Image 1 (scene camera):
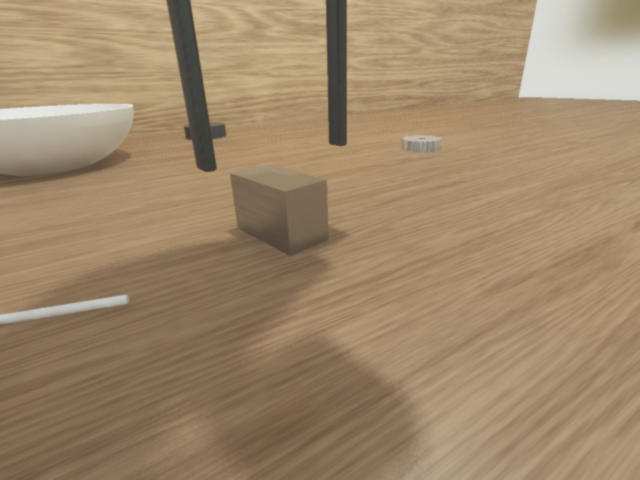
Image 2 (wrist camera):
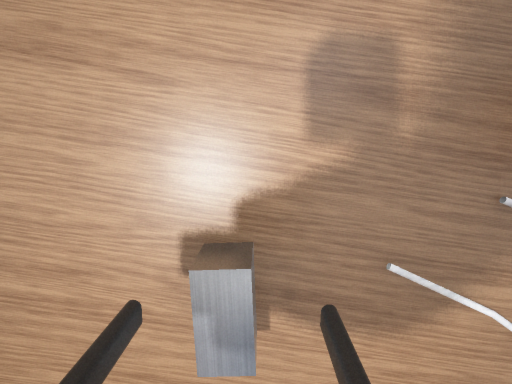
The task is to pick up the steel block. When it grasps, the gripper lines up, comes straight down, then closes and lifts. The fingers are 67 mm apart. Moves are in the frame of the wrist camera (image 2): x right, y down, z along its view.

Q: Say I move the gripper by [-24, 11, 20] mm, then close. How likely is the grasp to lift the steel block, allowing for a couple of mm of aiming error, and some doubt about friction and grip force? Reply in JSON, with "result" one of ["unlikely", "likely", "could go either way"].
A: {"result": "could go either way"}

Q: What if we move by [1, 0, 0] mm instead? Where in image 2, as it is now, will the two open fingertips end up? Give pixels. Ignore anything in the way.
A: [145, 312] and [323, 317]

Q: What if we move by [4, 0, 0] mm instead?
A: [153, 312] and [331, 317]

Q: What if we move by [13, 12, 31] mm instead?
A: [195, 310] and [333, 313]

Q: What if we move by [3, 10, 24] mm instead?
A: [170, 312] and [316, 315]
